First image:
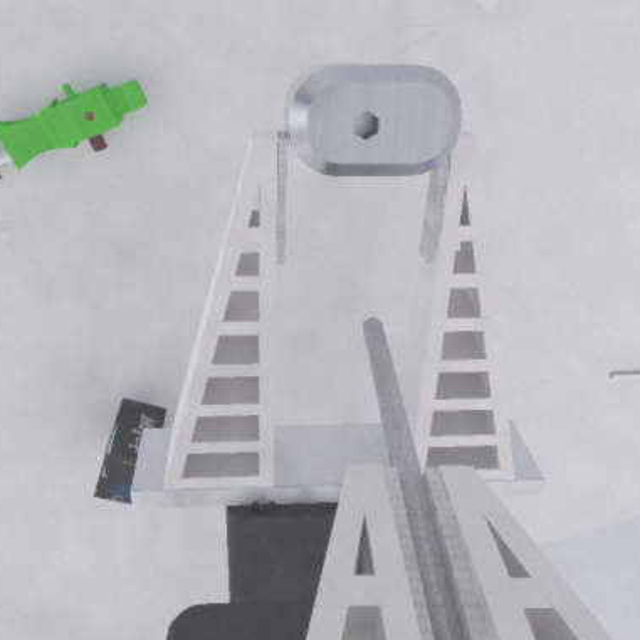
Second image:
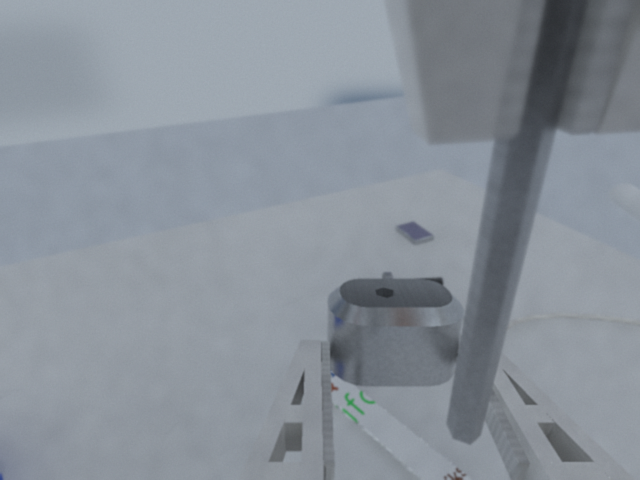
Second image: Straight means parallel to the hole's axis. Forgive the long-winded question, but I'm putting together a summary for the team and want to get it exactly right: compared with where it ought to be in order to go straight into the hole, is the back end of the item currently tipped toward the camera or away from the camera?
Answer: Toward
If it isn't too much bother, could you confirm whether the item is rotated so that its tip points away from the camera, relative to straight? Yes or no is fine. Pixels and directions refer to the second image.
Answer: Yes
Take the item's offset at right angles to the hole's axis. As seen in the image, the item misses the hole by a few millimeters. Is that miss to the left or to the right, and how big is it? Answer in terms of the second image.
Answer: To the right, 12.7 mm
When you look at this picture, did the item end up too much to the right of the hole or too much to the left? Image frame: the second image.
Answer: right
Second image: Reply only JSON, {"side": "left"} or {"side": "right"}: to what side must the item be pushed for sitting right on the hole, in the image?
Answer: {"side": "left"}
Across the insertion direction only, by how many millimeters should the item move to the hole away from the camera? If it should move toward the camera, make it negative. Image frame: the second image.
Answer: +30.4 mm
